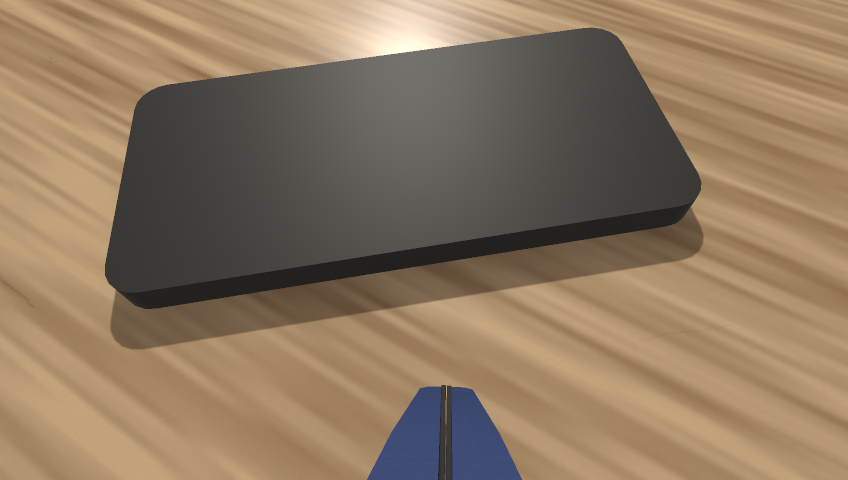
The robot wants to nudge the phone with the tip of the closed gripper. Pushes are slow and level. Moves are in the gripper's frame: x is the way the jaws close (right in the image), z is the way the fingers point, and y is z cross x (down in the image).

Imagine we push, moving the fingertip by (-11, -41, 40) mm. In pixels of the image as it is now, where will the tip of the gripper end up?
(406, 176)

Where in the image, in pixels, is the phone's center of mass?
(398, 150)

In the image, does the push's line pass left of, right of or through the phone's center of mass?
Through it

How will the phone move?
It slides along with almost no turn.

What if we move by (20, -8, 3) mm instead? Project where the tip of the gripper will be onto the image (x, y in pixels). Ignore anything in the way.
(544, 356)
